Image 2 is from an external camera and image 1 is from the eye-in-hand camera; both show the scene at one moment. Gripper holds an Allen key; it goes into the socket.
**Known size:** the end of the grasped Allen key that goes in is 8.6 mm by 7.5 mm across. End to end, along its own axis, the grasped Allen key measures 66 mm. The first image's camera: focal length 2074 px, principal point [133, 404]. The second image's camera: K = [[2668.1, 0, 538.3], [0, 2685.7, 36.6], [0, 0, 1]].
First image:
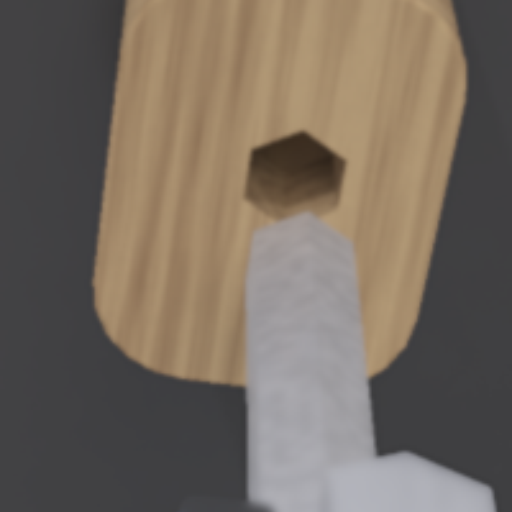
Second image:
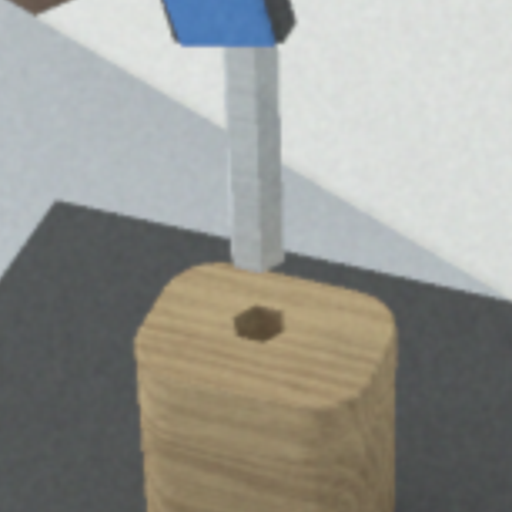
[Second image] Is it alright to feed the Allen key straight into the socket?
Yes. It's lined up and straight, so slide it straight in.
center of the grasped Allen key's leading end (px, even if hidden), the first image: [298, 258]
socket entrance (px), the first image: [294, 179]
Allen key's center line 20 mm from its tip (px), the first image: [307, 401]
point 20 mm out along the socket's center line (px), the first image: [301, 303]
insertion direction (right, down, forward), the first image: [0.04, -0.54, 0.84]
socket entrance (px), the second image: [259, 323]
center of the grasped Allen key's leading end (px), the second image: [257, 257]
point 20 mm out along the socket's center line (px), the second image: [256, 223]
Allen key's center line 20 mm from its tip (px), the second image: [253, 152]
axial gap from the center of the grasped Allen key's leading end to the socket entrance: 13.2 mm
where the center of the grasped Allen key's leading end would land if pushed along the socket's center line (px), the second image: [259, 323]
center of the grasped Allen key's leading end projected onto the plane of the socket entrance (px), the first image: [294, 179]
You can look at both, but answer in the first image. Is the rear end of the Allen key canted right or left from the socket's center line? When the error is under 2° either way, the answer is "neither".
neither
